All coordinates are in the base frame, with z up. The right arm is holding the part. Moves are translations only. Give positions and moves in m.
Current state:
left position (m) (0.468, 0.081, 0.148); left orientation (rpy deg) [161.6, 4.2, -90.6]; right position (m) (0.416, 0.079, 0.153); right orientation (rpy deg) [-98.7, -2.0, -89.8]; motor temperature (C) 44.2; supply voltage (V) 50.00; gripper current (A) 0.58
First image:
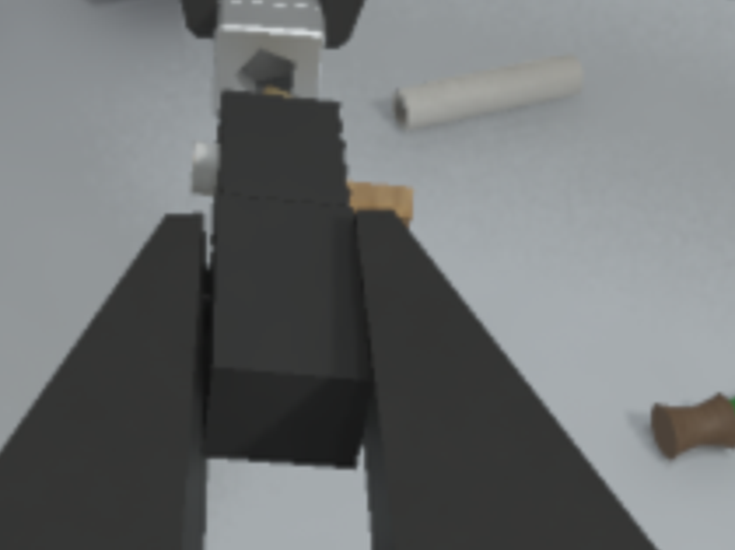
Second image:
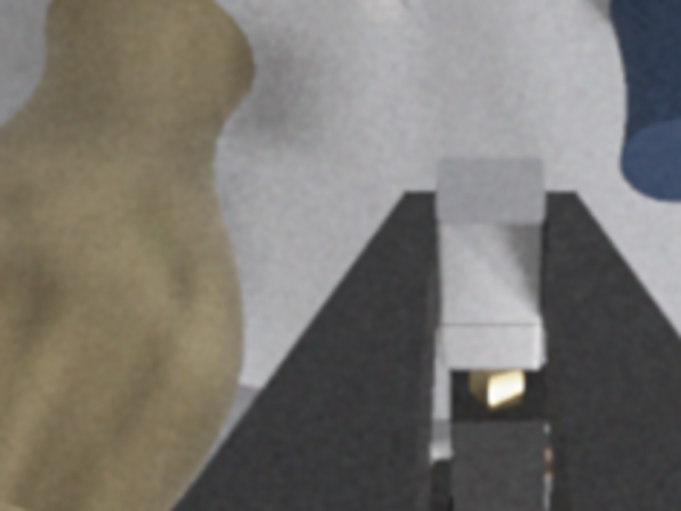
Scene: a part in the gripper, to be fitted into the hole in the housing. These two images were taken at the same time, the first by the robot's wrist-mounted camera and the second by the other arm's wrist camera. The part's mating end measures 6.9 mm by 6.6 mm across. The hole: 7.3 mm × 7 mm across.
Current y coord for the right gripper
0.079 m
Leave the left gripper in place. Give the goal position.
(0.468, 0.081, 0.148)
